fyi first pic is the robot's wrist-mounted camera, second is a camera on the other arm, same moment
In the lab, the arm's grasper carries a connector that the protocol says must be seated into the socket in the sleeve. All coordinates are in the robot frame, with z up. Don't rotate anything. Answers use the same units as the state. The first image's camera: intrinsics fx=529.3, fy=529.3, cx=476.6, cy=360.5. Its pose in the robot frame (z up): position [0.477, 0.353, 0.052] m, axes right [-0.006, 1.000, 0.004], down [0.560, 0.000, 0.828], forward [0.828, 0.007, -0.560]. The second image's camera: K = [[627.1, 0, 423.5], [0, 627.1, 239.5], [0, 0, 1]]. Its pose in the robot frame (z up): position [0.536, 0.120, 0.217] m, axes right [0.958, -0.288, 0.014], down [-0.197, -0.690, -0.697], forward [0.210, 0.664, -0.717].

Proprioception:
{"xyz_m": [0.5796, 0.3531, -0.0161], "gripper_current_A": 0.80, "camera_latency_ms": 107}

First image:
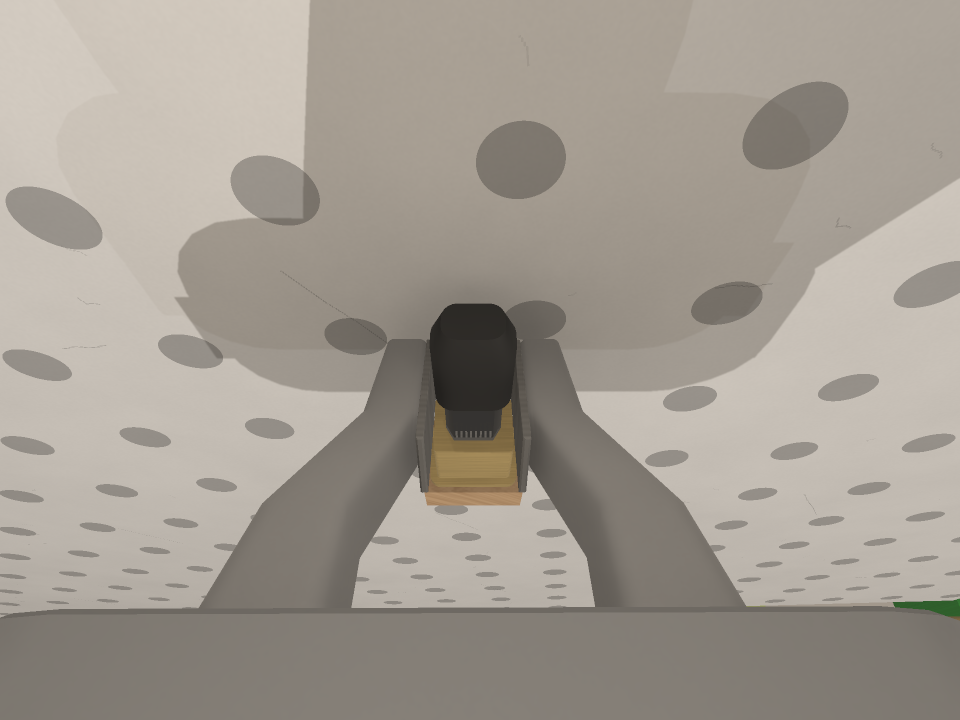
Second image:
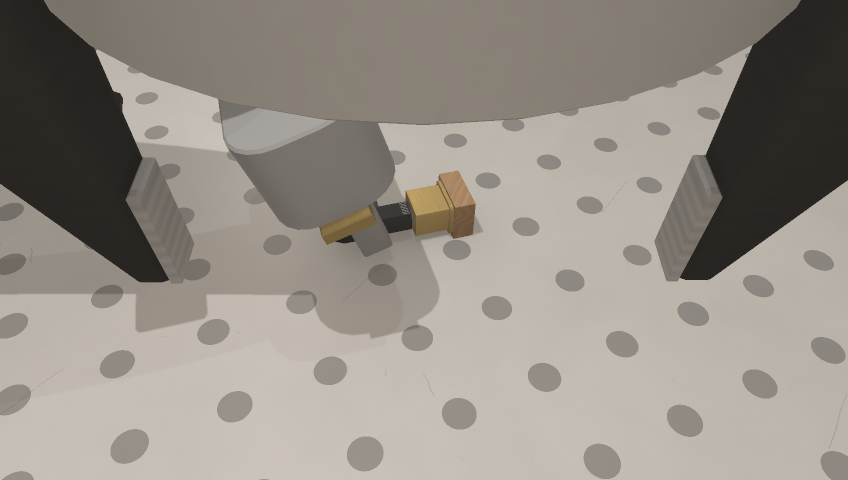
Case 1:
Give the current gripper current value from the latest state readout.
0.80 A
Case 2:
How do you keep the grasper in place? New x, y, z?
[0.5796, 0.3531, -0.0161]
